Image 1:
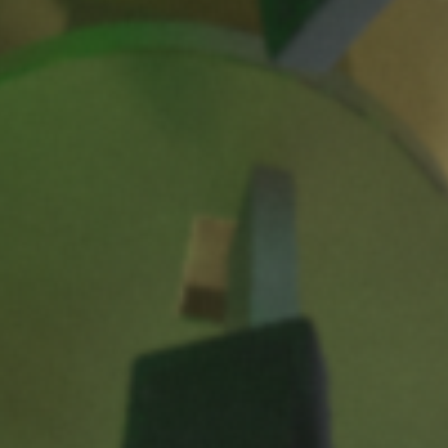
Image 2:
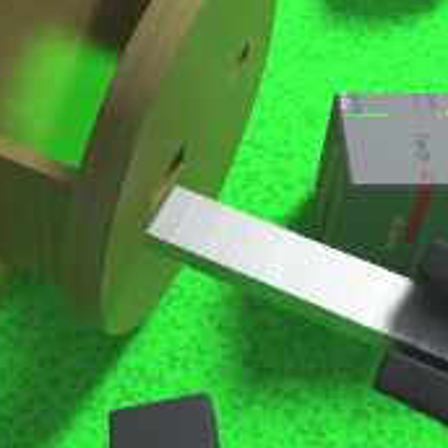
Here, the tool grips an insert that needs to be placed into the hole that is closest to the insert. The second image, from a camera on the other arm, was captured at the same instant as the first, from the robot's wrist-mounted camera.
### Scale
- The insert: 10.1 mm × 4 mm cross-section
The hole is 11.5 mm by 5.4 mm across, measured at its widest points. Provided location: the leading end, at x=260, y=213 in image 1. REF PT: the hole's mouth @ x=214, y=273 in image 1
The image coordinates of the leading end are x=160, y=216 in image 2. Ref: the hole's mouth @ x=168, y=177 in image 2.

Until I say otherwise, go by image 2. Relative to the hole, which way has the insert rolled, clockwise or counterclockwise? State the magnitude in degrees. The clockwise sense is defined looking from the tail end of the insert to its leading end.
Clockwise, 3 degrees
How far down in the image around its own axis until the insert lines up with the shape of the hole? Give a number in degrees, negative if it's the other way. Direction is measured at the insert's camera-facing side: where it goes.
+3
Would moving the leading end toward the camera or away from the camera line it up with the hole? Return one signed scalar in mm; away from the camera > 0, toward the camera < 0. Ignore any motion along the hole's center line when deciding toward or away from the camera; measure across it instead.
+7.4
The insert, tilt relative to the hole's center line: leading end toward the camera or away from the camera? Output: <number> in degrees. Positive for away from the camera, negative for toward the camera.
0
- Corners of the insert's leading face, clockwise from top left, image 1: x=253, y=162, x=293, y=172, x=266, y=262, x=227, y=253
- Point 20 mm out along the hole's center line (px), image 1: x=209, y=388
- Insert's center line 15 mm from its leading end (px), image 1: x=260, y=295
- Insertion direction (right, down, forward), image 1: [0.00, -0.56, 0.83]
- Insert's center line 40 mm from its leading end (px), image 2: x=422, y=325
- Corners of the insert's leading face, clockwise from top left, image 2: x=176, y=185, x=174, y=201, x=145, y=248, x=146, y=232
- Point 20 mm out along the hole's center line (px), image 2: x=288, y=225
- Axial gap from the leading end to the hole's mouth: 3.0 mm
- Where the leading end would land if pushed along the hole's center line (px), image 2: x=143, y=209
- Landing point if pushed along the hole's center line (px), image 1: x=260, y=198
